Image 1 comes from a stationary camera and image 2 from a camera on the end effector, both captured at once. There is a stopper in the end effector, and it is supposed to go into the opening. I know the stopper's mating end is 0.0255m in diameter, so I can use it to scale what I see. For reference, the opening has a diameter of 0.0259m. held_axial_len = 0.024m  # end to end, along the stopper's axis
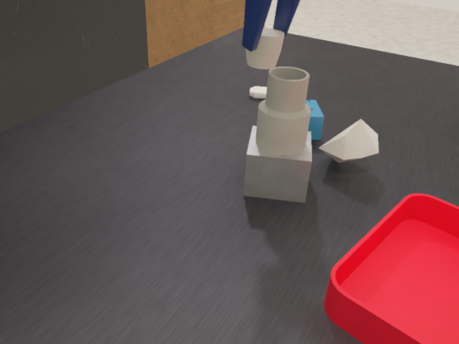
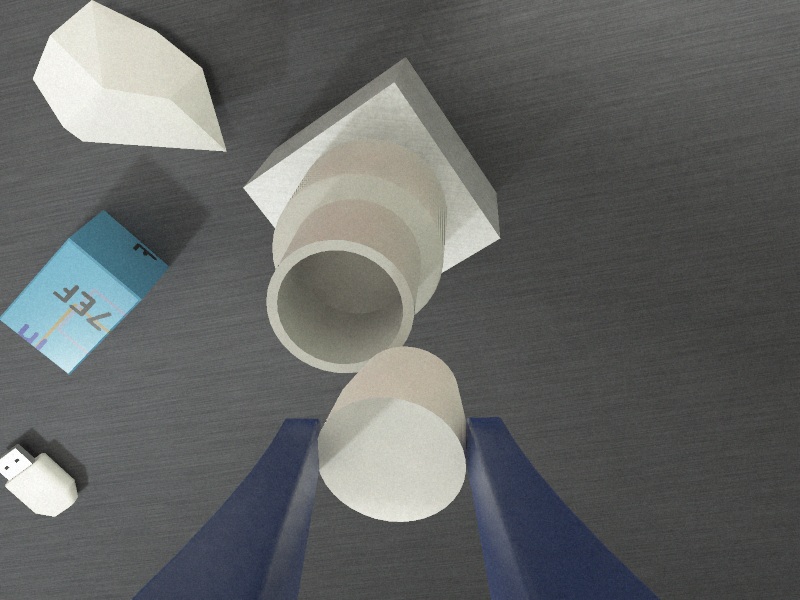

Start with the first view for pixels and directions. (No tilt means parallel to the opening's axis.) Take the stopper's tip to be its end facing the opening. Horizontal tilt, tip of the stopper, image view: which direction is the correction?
Right

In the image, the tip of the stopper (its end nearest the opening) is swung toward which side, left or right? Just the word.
left

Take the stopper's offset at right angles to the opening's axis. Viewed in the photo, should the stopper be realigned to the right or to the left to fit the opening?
Right

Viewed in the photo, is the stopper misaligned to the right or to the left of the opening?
Left

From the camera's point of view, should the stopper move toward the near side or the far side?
Toward the far side.

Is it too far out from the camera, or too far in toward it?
Too far in toward the camera, 2.8 mm.

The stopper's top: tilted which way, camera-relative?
Away from the camera.
